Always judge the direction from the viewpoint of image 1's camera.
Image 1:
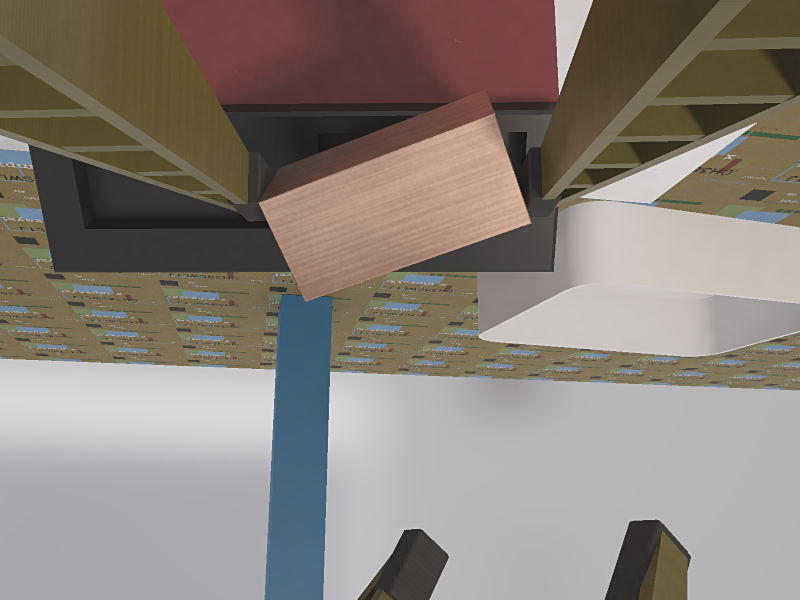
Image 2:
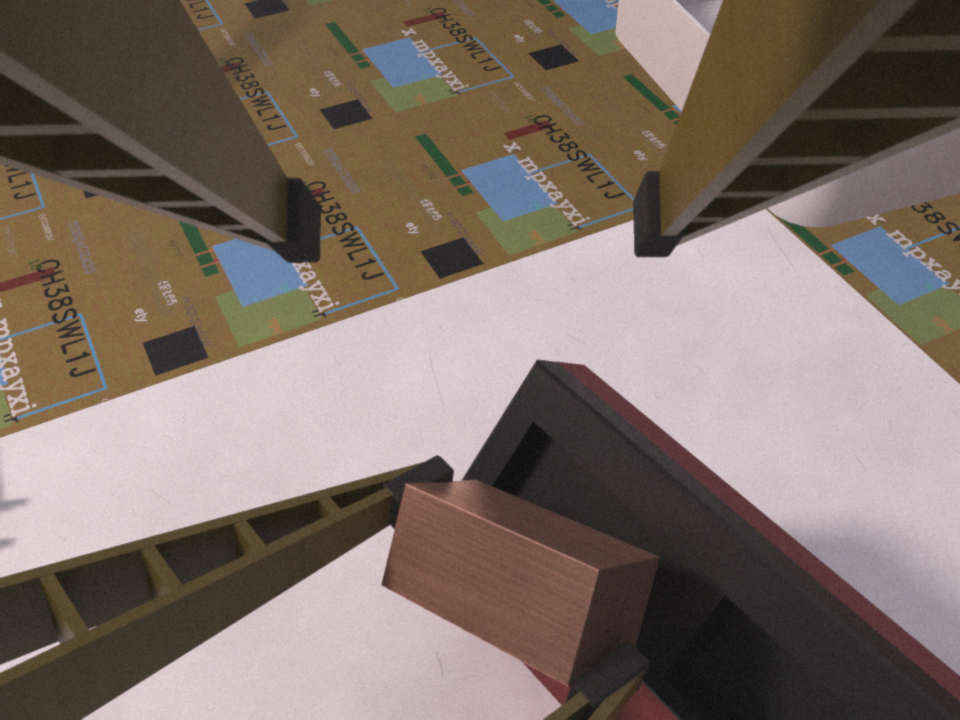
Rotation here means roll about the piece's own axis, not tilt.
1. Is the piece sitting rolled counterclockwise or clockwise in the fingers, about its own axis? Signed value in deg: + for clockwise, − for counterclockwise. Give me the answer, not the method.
-19.7
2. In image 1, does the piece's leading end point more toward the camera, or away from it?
Away
